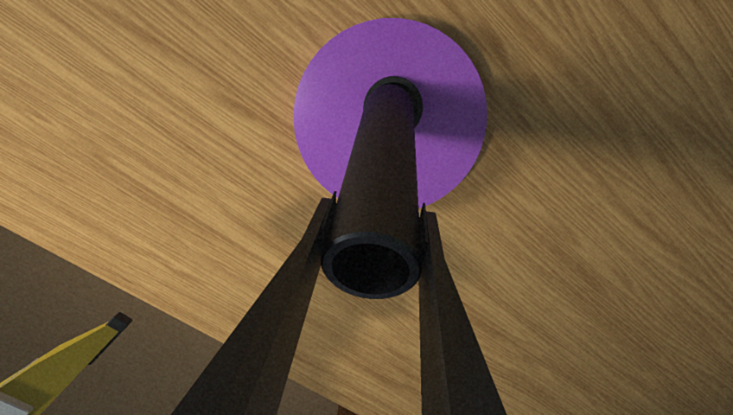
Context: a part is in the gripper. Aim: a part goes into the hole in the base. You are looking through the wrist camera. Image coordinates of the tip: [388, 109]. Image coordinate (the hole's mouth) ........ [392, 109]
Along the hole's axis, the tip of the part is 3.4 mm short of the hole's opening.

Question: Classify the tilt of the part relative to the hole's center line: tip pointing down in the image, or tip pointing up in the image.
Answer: up
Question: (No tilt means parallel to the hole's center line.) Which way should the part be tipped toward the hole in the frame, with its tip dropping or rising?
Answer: dropping
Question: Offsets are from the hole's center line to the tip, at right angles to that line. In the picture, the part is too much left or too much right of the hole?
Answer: Too much left
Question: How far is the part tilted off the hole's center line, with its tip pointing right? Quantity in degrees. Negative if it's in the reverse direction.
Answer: 0
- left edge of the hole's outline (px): [367, 108]
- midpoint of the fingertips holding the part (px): [377, 214]
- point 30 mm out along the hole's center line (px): [391, 118]
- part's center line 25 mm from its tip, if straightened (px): [387, 117]
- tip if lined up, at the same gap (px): [392, 110]
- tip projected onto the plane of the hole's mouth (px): [388, 108]
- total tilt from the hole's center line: 10 degrees
